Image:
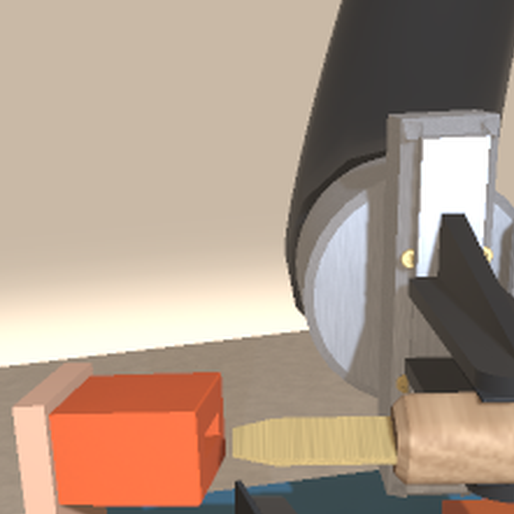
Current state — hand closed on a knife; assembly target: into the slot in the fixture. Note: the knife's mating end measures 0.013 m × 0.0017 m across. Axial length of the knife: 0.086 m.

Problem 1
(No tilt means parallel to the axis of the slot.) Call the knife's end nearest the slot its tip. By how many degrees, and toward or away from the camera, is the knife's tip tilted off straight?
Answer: 8 degrees, toward the camera.
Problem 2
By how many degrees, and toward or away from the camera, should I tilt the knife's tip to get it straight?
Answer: 8 degrees, away from the camera.
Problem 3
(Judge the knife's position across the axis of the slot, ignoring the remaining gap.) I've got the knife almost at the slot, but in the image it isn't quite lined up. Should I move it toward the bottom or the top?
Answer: top
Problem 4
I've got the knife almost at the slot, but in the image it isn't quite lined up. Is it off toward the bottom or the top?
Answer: bottom
